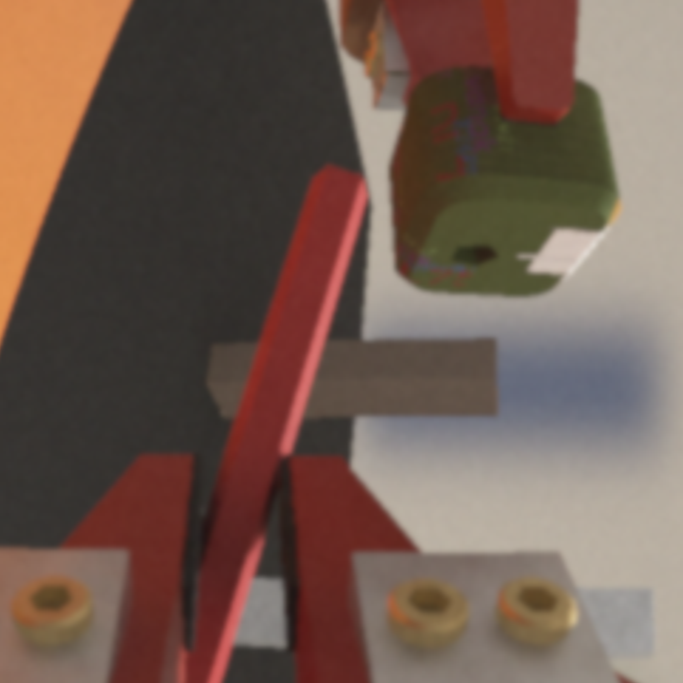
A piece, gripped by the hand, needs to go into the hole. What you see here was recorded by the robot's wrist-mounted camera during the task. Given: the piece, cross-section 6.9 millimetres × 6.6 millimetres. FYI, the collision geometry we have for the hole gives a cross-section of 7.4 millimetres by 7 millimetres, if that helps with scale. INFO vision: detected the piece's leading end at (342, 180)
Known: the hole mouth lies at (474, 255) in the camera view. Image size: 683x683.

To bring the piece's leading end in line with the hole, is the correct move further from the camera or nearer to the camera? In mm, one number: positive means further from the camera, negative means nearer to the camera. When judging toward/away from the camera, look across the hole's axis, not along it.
25.4
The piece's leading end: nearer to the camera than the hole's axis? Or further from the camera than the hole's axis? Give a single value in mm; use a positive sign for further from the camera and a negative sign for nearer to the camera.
-25.4
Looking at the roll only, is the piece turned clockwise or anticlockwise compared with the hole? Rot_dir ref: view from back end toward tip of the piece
clockwise
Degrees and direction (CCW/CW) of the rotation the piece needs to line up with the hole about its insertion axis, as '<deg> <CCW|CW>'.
22 CCW
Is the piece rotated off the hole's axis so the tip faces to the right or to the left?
right
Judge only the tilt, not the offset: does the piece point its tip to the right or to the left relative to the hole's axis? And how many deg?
16 degrees right
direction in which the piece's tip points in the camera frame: [0.29, -0.95, 0.15]
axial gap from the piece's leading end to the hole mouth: 1.1 mm
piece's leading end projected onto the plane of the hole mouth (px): (342, 172)
